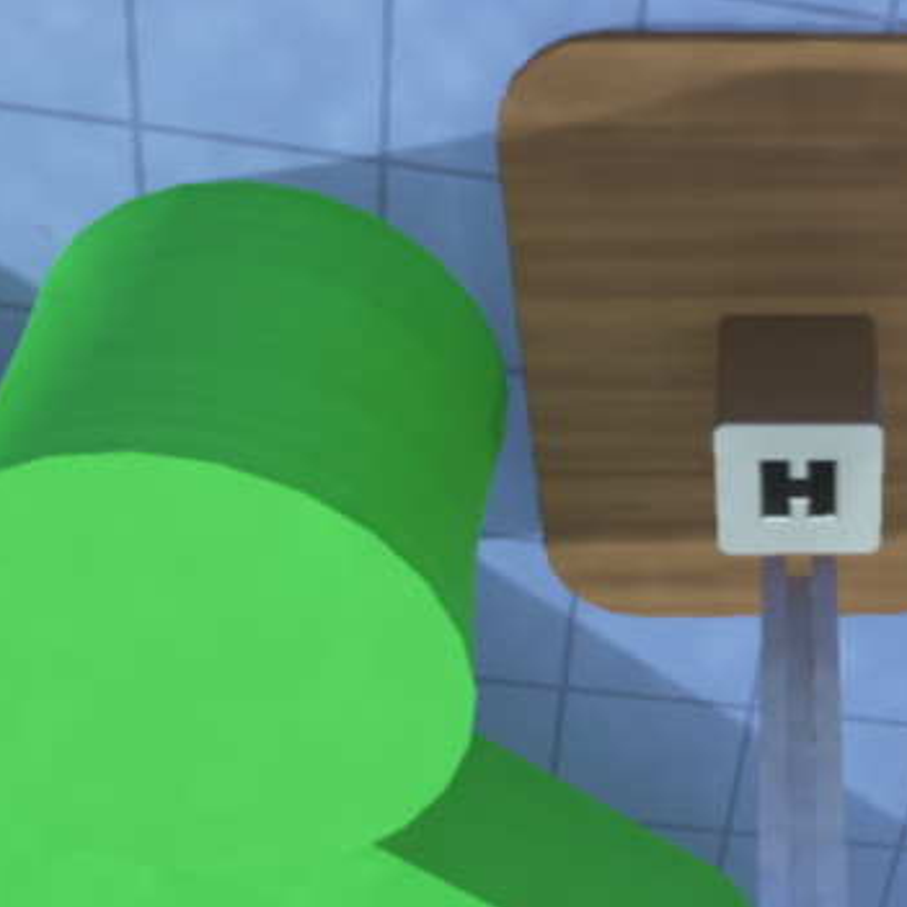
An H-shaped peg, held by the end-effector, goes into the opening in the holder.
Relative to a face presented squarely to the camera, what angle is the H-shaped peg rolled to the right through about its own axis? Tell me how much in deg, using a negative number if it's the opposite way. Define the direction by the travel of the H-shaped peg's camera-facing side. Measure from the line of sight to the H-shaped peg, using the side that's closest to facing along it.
0

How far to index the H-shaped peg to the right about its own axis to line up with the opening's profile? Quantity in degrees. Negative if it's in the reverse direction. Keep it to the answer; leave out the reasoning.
0

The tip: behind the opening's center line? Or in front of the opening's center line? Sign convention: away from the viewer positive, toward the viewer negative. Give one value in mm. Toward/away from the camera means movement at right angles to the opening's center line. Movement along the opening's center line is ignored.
0

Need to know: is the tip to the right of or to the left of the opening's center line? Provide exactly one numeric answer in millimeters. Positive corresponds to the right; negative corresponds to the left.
0

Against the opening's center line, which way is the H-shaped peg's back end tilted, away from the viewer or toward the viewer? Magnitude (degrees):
0 degrees
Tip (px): x=799, y=583
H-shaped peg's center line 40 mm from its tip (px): x=802, y=885
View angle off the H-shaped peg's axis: 41 degrees
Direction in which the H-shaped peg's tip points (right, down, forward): [-0.06, -0.66, 0.75]
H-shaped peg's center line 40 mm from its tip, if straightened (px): x=802, y=885
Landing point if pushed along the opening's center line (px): x=798, y=490
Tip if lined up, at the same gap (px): x=800, y=583
